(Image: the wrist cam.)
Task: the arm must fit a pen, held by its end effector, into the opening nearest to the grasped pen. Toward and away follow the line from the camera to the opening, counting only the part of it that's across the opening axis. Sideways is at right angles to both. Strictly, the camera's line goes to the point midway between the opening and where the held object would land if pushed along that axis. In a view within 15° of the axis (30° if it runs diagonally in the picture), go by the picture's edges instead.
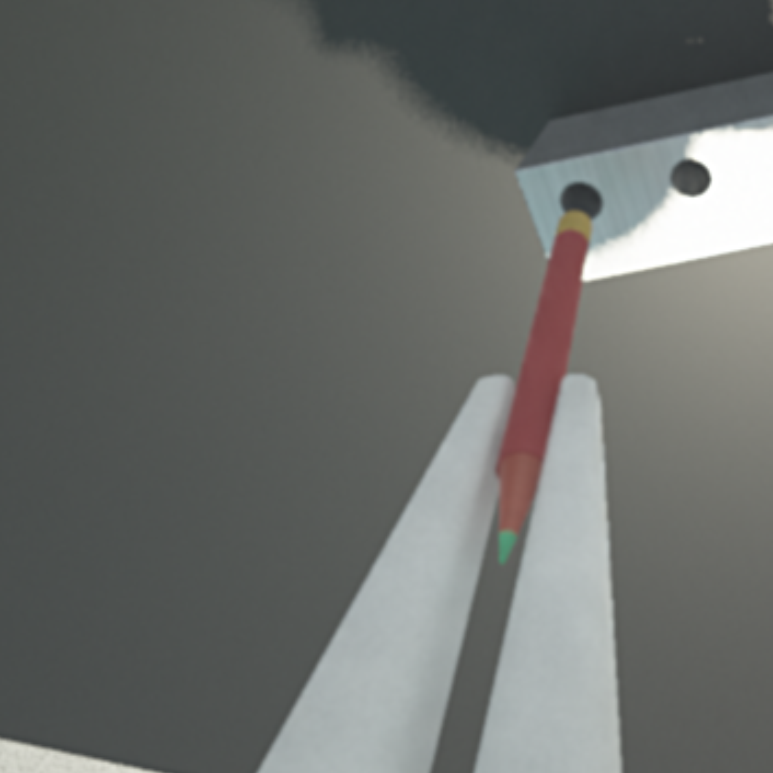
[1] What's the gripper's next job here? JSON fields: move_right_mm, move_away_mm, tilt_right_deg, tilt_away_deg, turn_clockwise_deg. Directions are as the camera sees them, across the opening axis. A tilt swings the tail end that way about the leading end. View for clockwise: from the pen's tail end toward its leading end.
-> {"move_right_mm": -0.9, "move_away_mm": 3.0, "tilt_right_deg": -5, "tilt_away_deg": -1, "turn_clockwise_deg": 0}
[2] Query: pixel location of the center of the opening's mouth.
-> (581, 202)
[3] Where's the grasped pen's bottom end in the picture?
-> (575, 224)
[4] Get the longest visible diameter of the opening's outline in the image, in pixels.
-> 44
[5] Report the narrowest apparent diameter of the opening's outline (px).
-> 39
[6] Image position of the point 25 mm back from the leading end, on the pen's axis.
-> (563, 279)
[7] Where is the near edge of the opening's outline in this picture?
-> (589, 183)
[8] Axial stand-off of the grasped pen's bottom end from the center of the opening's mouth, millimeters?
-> 20 mm
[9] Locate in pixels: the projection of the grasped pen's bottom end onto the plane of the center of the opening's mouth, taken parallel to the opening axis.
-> (589, 193)
